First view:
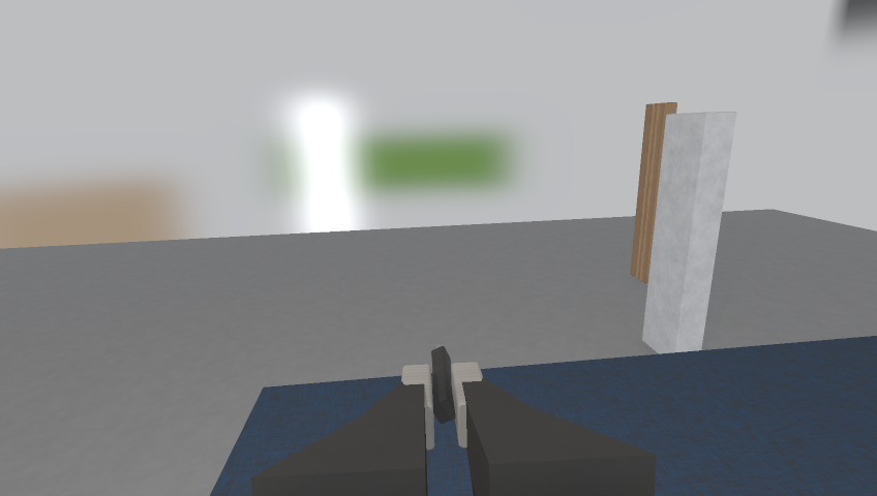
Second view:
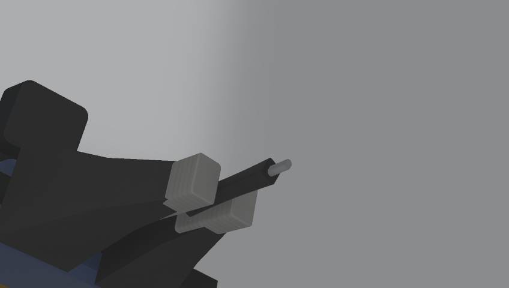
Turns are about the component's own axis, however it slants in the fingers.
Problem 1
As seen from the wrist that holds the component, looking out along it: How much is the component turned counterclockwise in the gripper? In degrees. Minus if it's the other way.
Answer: 24
